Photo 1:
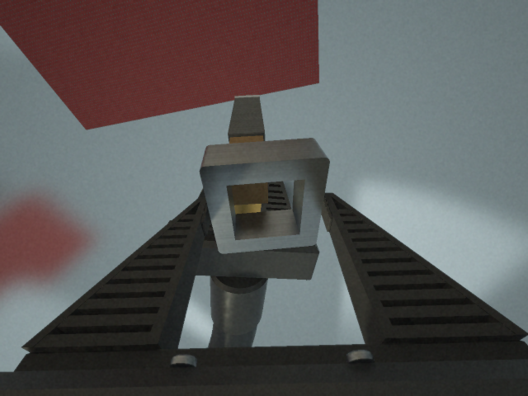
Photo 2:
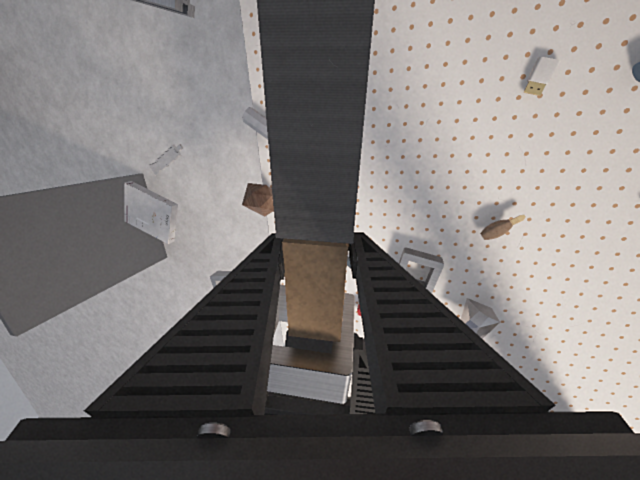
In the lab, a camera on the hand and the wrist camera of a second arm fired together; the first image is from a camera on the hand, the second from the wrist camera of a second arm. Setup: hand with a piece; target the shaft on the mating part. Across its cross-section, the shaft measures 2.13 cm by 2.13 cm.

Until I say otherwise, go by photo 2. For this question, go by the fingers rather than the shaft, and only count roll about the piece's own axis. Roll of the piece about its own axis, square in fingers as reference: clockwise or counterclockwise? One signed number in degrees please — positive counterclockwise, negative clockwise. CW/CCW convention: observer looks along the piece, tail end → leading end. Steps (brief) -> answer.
Across its leading end, its midline runs from [251, 313] to [353, 328]
Square in the fingers, that would run from [251, 313] to [353, 328]
So it's rolled about 0°
So: 0
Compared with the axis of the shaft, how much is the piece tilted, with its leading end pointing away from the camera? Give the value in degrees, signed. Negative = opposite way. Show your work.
Leading end at [301, 320]
10 mm back along its center line: [301, 335]
If it were straight, that would be at [302, 335]
The difference has a component of 0.0 px farther from the camera
At about 1.65 px/mm, that's 0.0 / 1.65 = 0.0 mm
Its tail end leans asin(0.0 / 10) = 0° that way
So: 0
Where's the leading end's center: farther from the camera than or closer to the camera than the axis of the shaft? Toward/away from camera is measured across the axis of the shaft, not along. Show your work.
Leading end at [301, 320], shaft at [317, 323]
Gap along the axis ≈ 3.2 mm
Pushed straight on, it lands at [301, 315]
Its miss has a component of 7.4 px farther from the camera
Scale that way ≈ 1.65 px/mm
Offset = 7.4 / 1.65 = 4.5 mm
So: farther
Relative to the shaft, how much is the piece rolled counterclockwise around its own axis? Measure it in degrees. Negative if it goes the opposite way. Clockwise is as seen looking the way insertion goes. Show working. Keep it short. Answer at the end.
Across its leading end, its midline runs from [251, 313] to [353, 328]
Matched to the shaft, that would run from [251, 313] to [353, 328]
So it's rolled about 0°
So: 0
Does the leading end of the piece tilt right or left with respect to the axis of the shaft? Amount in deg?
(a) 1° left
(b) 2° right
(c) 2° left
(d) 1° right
b
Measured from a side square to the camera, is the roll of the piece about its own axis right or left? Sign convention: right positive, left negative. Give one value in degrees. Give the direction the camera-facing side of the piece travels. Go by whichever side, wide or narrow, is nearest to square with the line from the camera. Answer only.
-10
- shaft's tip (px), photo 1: [247, 190]
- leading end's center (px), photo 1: [263, 187]
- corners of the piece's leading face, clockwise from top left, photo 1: [204, 145], [316, 137], [306, 219], [221, 227]
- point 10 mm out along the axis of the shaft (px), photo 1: [247, 202]
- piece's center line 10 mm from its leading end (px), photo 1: [264, 200]
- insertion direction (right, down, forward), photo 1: [-0.05, -0.62, 0.78]
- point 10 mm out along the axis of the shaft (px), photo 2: [317, 338]
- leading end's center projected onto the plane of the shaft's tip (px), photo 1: [262, 184]
